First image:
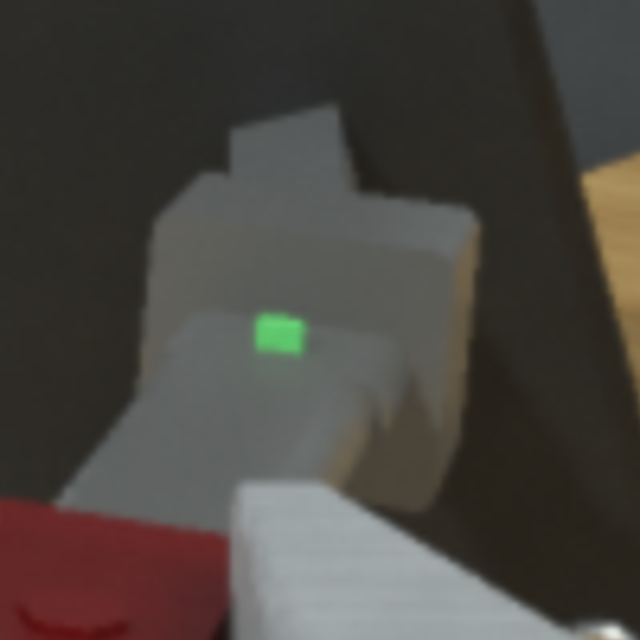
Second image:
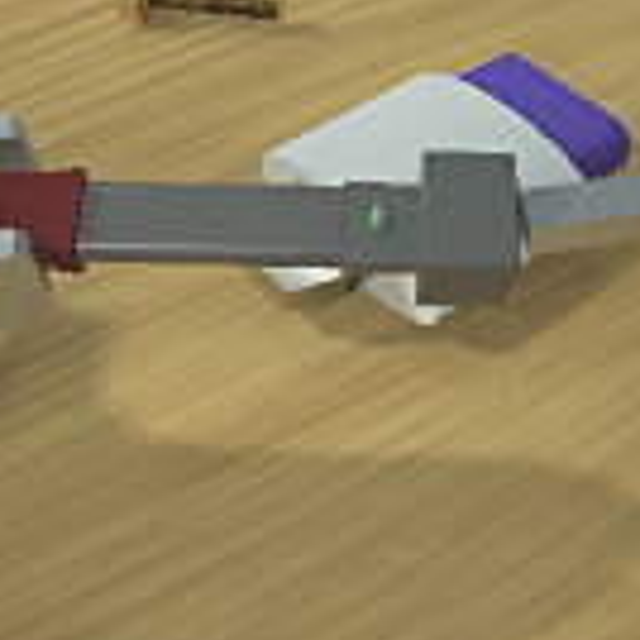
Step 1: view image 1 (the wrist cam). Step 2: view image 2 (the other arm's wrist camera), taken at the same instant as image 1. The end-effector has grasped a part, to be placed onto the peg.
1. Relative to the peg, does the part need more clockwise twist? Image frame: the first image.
No.

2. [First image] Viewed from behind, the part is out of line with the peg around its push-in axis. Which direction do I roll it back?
Counterclockwise

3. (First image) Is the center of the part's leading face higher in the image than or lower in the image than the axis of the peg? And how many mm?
Higher, 0.3 mm

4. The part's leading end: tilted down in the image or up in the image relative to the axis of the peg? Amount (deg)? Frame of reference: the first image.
Down, 1°

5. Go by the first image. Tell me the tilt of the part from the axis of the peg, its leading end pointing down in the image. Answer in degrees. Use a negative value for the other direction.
1

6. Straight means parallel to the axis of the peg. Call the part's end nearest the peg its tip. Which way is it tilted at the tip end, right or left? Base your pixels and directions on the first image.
right
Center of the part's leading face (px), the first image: (325, 310)
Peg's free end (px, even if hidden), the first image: (300, 308)
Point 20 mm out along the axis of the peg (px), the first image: (306, 410)
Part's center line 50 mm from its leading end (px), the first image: (142, 590)
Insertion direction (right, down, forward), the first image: [0.05, 0.01, 1.00]
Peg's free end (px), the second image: (522, 222)
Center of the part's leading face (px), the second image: (511, 231)
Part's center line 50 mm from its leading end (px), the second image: (104, 221)
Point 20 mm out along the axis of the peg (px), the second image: (362, 242)
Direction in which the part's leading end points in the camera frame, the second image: [1.00, 0.02, 0.06]
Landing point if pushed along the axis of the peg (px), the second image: (525, 229)
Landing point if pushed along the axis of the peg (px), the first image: (324, 302)

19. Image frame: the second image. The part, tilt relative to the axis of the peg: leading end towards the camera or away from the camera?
Towards

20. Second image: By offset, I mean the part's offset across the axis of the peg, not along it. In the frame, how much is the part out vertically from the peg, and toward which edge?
0.9 mm, toward the bottom edge

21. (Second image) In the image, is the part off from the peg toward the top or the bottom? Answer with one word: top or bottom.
bottom
